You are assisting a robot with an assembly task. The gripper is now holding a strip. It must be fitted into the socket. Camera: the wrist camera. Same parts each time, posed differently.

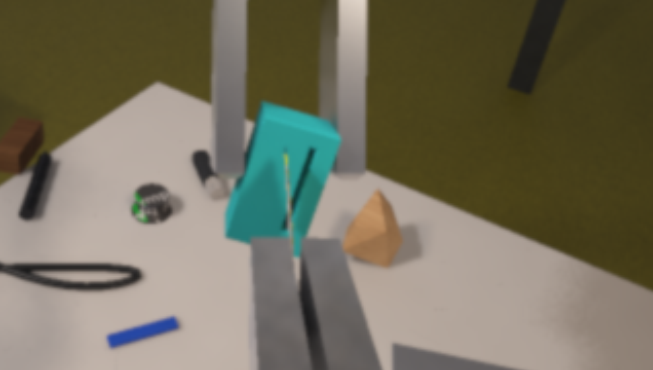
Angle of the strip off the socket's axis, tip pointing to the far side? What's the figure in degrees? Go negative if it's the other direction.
-6

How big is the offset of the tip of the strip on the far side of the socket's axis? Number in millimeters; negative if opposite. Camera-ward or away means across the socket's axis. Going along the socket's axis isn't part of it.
-2.8

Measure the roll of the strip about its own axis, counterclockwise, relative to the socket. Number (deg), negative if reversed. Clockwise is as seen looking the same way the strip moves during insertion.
23

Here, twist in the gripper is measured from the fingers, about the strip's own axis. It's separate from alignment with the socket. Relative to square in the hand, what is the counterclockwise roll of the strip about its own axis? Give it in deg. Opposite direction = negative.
6

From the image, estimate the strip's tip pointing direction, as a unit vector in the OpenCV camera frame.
[0.05, -0.36, 0.93]

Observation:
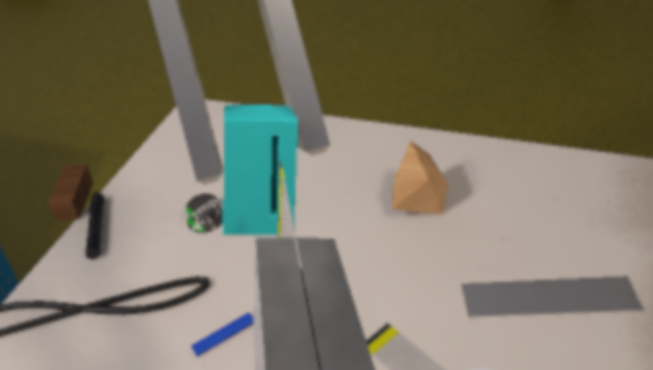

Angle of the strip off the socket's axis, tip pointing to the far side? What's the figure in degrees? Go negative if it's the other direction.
0

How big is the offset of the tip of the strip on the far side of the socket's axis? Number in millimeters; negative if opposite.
0.0

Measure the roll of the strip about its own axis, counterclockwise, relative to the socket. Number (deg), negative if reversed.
0

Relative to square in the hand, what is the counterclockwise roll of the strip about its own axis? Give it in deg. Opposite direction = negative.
0

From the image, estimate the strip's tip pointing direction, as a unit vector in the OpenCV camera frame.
[0.00, -0.25, 0.97]

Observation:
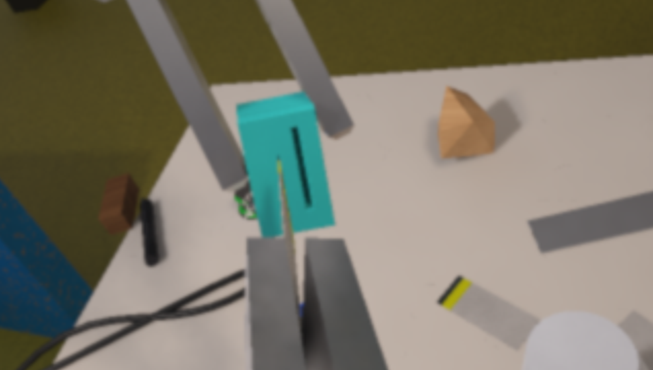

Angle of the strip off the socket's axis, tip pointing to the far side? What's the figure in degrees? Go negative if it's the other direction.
-1

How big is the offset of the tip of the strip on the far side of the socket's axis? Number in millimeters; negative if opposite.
2.3

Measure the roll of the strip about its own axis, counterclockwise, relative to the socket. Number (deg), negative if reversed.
-1

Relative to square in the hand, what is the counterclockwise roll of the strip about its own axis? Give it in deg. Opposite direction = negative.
11

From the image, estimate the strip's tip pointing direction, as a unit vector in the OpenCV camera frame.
[0.04, -0.30, 0.95]

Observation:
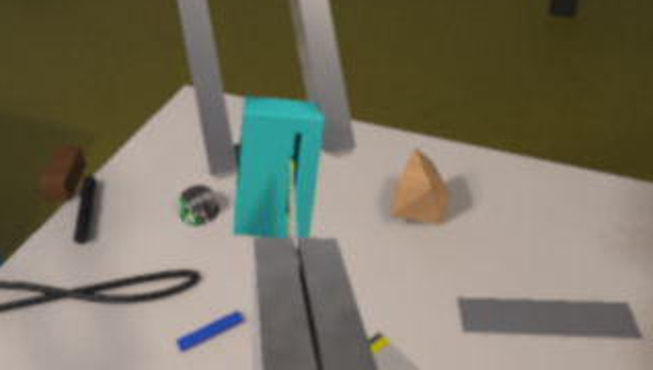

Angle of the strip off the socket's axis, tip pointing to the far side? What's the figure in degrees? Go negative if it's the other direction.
-2

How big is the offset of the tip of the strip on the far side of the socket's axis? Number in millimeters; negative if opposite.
2.1

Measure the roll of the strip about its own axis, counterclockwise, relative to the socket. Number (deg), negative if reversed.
4

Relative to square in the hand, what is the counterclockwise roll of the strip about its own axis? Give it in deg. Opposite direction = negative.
0

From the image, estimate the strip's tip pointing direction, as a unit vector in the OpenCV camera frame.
[0.06, -0.30, 0.95]

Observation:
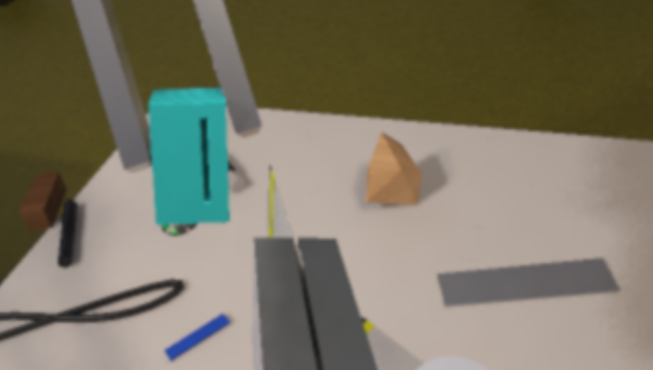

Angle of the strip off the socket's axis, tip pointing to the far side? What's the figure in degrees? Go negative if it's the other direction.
1

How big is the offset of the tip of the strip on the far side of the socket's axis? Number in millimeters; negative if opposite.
9.7

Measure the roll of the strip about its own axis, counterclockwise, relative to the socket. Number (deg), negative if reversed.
-2

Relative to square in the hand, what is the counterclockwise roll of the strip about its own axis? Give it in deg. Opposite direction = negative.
0

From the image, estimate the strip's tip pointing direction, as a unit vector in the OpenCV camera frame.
[-0.06, -0.22, 0.97]

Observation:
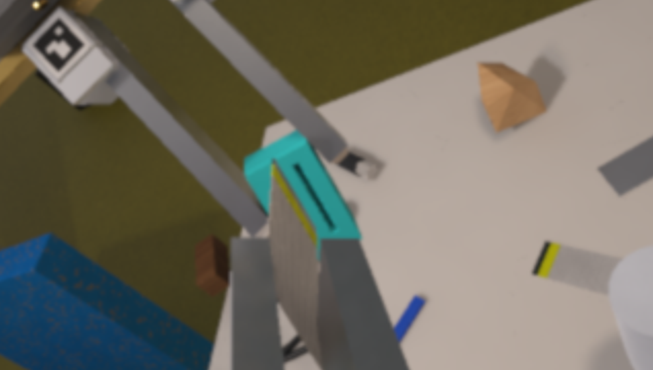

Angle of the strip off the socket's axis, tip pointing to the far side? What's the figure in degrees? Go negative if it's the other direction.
-4

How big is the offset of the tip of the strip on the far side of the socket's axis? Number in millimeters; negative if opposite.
-12.9

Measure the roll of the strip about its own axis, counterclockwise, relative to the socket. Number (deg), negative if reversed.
0

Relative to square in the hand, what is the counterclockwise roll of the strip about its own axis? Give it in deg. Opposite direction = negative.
31

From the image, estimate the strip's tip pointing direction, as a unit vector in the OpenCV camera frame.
[0.09, -0.31, 0.95]

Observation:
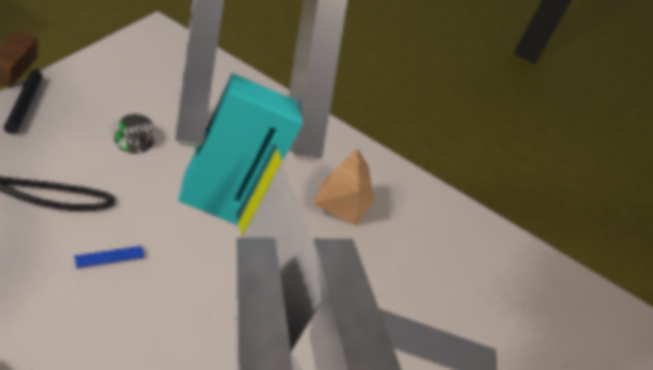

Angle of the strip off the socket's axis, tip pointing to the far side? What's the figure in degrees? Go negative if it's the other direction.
-5

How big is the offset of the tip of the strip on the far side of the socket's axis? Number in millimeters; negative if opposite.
0.0

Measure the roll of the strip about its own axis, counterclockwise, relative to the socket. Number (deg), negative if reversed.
0

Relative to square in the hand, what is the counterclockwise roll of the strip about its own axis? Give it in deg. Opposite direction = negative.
-24

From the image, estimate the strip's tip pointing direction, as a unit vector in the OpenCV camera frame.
[-0.14, -0.41, 0.90]

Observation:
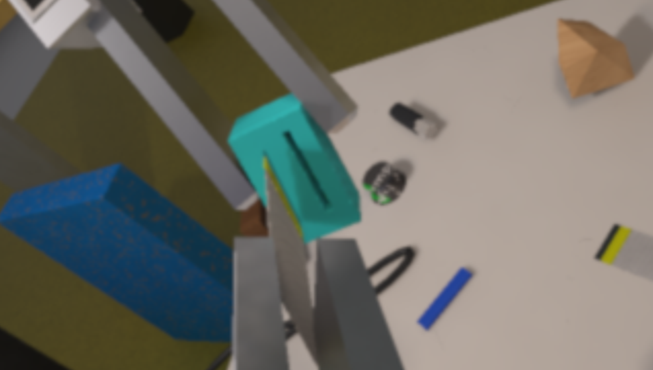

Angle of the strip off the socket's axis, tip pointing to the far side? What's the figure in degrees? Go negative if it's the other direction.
-2

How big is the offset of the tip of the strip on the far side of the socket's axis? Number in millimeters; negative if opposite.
4.4

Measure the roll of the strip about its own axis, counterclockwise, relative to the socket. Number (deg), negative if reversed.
-4

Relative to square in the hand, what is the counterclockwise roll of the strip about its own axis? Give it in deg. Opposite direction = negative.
26

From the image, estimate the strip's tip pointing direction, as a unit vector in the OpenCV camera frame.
[0.01, -0.36, 0.93]
